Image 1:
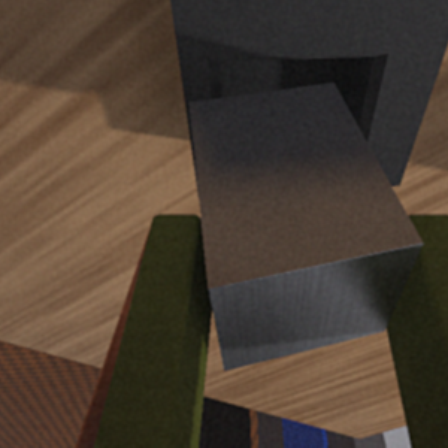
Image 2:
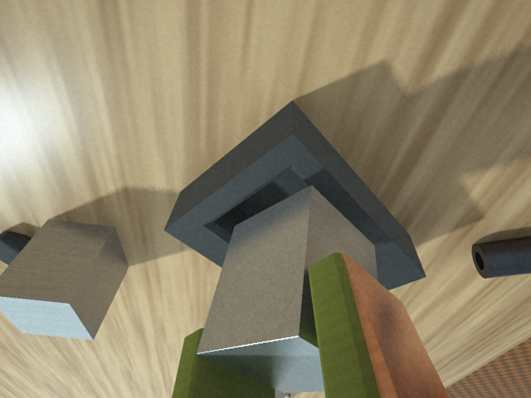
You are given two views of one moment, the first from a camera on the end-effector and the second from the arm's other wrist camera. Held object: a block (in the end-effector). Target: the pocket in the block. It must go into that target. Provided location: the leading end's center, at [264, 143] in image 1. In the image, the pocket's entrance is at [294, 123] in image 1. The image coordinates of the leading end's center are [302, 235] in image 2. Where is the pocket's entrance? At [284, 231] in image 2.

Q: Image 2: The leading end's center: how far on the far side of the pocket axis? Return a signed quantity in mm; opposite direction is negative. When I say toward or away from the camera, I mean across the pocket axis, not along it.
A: -5
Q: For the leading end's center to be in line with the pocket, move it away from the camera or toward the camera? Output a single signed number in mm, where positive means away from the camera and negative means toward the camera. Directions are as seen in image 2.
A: 5
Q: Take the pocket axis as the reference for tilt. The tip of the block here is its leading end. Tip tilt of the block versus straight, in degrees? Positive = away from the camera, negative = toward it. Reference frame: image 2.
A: -5°
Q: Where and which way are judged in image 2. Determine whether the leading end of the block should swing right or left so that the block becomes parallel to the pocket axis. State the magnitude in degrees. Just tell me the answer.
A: left, 6 degrees
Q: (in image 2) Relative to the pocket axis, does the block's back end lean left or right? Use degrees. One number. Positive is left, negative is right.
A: 6
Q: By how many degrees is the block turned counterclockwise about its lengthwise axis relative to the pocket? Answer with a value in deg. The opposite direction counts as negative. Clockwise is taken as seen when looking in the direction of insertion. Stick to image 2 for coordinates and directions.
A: 1
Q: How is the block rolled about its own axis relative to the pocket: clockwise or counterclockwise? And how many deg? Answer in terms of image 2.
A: counterclockwise, 1 degree
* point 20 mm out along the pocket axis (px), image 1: [308, 197]
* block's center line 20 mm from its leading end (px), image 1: [287, 226]
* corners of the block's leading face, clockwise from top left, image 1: [188, 102], [333, 82], [321, 175], [203, 196]
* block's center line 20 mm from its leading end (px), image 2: [296, 302]
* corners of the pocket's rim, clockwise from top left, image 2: [212, 226], [291, 173], [356, 236], [278, 273]
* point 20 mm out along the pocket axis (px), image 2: [282, 289]
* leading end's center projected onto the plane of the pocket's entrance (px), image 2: [302, 220]
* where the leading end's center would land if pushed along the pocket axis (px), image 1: [262, 124]
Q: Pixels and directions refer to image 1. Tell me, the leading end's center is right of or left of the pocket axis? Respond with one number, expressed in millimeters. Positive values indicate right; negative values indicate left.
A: -7
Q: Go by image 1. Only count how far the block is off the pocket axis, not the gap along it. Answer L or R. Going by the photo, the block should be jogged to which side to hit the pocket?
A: R
